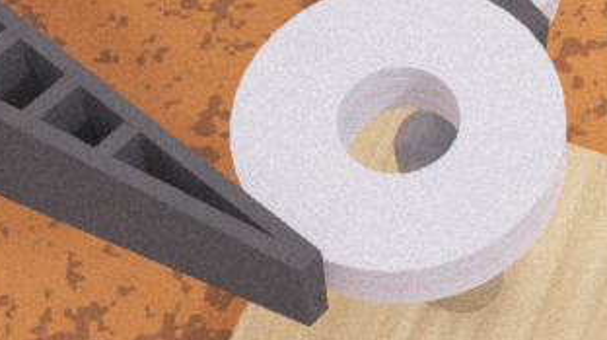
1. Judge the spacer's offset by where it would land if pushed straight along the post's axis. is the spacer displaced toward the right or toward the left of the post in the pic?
toward the left

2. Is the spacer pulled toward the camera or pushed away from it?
pulled
